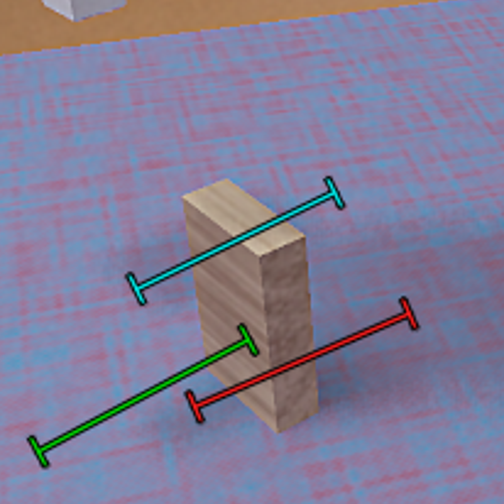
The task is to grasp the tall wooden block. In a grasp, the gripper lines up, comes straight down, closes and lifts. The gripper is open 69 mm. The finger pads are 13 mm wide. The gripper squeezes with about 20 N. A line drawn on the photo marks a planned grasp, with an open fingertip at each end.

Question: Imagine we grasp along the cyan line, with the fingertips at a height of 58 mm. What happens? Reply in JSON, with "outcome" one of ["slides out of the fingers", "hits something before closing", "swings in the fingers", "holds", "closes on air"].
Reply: {"outcome": "holds"}
